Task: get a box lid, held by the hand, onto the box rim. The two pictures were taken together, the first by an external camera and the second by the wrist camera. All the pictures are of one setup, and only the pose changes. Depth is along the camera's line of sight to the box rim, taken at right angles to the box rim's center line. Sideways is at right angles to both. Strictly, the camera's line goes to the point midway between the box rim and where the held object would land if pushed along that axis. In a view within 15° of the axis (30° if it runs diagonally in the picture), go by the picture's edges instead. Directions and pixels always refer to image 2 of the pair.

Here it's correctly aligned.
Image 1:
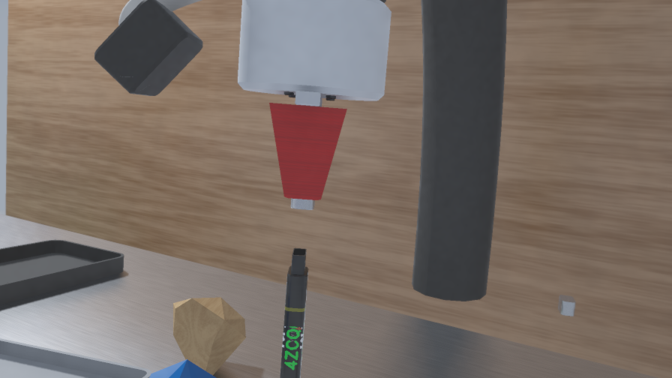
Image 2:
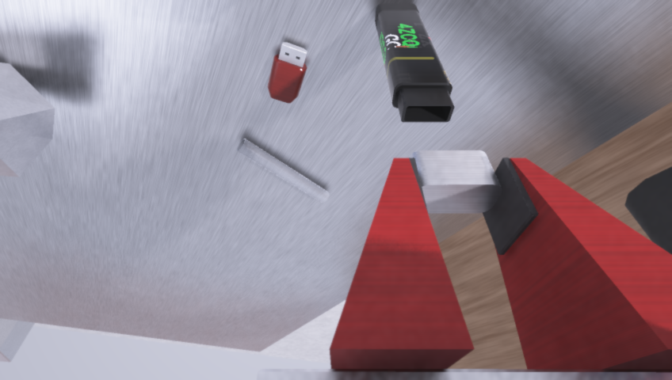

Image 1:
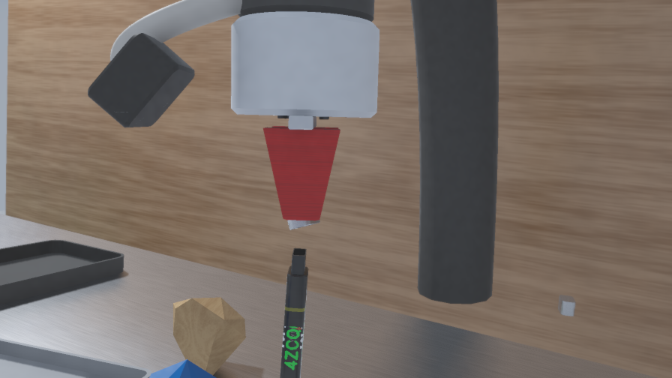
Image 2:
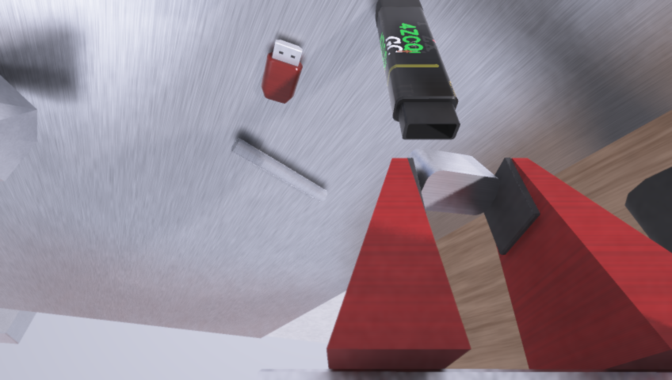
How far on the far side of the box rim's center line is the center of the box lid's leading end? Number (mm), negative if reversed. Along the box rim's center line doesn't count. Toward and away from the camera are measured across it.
1.9
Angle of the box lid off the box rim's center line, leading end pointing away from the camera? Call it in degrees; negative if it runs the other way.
13
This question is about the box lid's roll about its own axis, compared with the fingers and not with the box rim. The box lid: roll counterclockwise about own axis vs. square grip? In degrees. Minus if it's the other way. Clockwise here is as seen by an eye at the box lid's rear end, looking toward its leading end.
-14
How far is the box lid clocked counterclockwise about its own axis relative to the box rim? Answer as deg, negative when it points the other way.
-16
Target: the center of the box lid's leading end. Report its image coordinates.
[437, 169]
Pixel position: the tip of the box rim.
[430, 131]
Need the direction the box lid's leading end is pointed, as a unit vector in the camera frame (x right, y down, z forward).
[-0.18, -0.55, 0.82]
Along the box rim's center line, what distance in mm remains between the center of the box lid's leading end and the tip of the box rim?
14.1 mm
